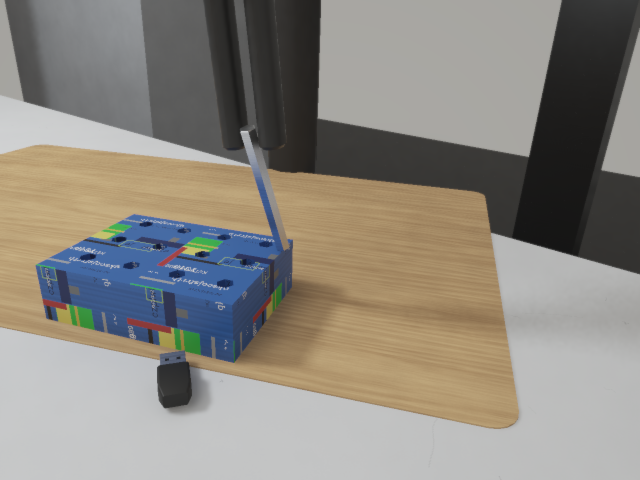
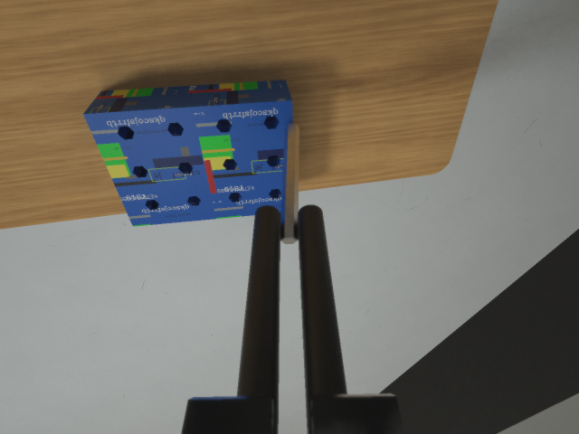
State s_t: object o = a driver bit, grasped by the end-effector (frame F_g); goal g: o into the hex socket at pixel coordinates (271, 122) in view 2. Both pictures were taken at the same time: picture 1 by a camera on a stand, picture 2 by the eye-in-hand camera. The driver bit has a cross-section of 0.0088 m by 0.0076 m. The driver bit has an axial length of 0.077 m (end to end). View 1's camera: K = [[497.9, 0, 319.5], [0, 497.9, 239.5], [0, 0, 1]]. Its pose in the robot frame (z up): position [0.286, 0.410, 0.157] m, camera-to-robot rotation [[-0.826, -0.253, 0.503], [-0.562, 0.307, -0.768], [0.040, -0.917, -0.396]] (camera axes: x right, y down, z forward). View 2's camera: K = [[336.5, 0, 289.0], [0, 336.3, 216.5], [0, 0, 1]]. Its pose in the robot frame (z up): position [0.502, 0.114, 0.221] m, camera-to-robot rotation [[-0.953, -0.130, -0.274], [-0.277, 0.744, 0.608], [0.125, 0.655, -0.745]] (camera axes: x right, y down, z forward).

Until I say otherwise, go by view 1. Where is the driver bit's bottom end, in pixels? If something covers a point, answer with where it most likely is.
[282, 247]

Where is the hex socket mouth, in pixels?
[266, 244]

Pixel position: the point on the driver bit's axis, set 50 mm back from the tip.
[261, 174]

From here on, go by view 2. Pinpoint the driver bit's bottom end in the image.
[292, 127]

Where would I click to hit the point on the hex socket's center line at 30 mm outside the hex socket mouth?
[276, 147]

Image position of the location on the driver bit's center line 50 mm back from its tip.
[290, 195]

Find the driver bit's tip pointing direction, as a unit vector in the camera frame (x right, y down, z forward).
[0.02, -0.85, 0.53]

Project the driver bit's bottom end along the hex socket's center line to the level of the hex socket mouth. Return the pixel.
[291, 126]

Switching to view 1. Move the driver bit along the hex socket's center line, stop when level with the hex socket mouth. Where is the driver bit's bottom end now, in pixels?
[282, 249]

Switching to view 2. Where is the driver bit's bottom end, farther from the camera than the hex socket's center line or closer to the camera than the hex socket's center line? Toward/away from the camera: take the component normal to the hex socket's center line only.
Farther

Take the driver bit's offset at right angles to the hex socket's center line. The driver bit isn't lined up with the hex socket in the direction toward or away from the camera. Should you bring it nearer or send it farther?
Nearer

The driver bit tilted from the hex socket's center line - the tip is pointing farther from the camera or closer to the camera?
Closer

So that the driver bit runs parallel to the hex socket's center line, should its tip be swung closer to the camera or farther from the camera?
Farther

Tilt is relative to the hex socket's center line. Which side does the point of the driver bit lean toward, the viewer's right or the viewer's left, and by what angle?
The viewer's right, 11°

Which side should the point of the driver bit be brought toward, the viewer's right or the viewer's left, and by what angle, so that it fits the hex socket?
The viewer's left, 11°

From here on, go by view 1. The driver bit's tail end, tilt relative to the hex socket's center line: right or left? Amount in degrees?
Left, 14 degrees

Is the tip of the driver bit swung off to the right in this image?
Yes.
